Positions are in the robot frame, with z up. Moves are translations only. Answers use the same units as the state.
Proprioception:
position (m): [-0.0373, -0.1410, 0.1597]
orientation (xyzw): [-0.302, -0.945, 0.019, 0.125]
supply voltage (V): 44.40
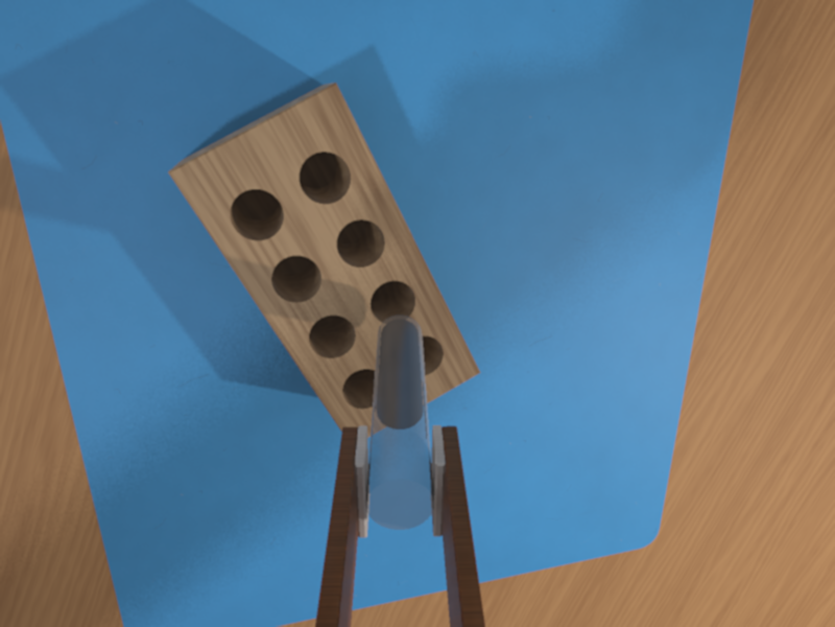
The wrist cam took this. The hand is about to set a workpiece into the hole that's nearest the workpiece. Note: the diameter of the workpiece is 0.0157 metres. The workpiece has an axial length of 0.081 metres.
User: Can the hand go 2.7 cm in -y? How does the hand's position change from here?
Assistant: [0.0000, -0.0270, 0.0000]
